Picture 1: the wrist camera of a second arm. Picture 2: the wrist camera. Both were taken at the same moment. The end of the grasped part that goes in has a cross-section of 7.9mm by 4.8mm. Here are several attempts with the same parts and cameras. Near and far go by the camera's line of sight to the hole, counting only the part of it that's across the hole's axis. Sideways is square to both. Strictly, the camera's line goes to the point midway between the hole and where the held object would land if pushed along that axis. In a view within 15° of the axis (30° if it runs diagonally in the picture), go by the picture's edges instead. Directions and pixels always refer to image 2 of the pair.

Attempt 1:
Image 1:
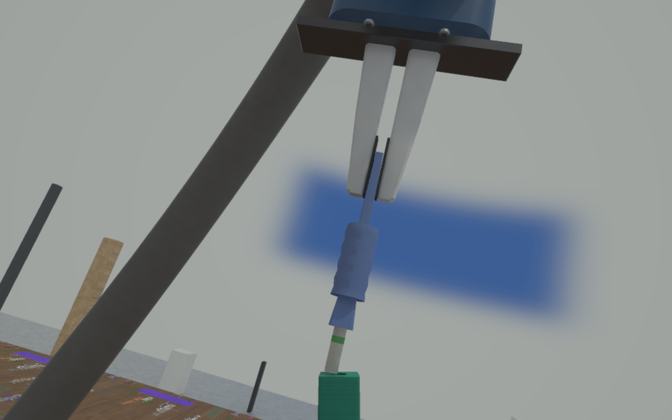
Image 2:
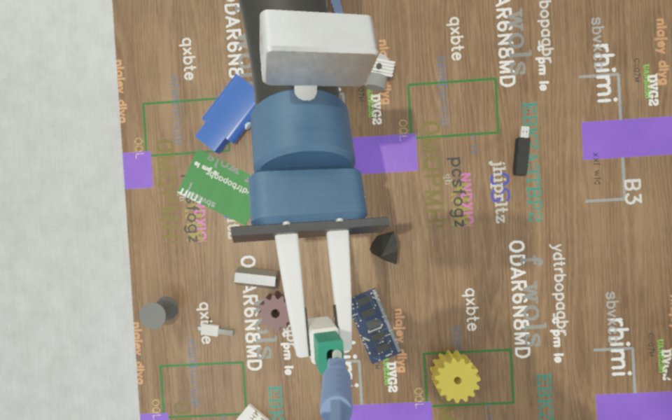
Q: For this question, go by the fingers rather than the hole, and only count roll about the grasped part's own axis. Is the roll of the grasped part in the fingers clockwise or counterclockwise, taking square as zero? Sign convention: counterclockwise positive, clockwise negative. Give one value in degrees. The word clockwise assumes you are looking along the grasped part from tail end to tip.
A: 3
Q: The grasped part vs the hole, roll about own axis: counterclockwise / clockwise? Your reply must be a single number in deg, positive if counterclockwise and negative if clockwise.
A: 0
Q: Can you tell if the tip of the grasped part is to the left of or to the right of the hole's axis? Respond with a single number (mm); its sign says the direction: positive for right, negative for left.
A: 2.7
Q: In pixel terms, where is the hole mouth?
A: (331, 357)
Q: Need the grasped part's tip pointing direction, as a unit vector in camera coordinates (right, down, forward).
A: [0.01, -0.02, 1.00]

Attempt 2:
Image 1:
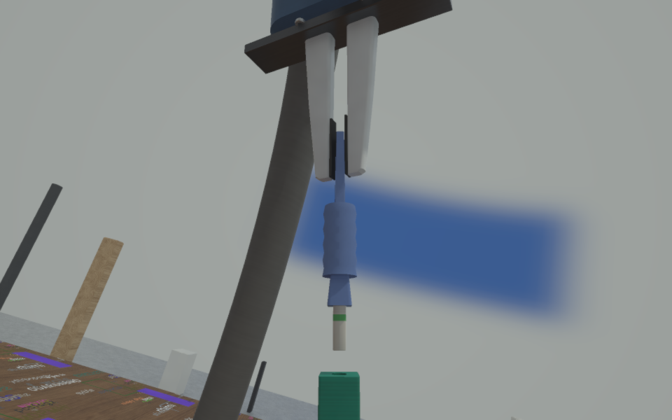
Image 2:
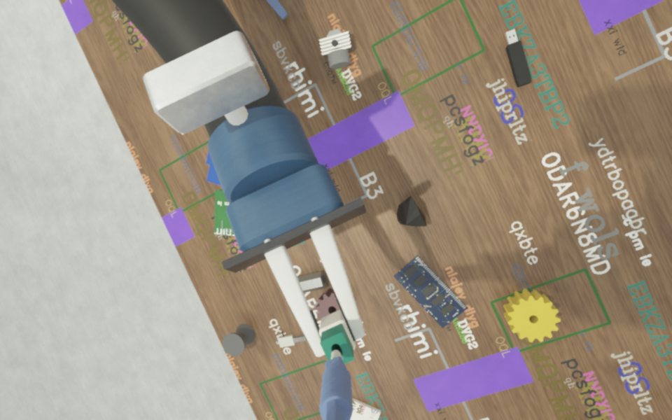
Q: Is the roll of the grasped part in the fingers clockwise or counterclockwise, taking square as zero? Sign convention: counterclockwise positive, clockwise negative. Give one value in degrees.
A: 26
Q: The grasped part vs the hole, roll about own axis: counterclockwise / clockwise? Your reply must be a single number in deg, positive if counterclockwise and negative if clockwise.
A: 0
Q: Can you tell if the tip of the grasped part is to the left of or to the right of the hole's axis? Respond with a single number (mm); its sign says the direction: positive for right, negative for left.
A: 0.1
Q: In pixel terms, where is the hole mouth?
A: (337, 350)
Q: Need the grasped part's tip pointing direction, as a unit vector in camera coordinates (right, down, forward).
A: [0.01, -0.02, 1.00]

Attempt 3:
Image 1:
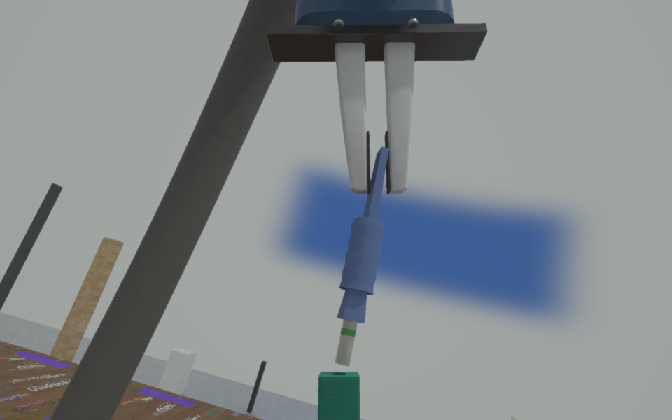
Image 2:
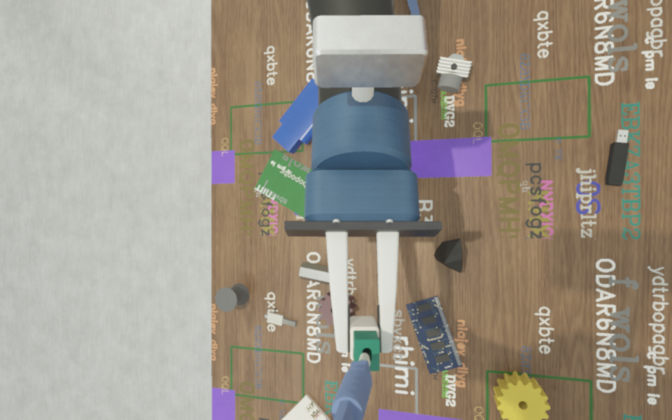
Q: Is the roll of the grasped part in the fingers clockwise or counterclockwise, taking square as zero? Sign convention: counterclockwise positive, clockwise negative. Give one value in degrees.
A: 12
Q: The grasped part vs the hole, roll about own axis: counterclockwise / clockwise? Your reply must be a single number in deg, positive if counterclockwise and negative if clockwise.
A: 12
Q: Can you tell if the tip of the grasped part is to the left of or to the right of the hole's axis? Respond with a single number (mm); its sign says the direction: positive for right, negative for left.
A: -1.3
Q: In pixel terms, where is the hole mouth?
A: (366, 355)
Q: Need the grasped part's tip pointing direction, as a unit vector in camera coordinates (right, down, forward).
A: [0.20, 0.00, 0.98]
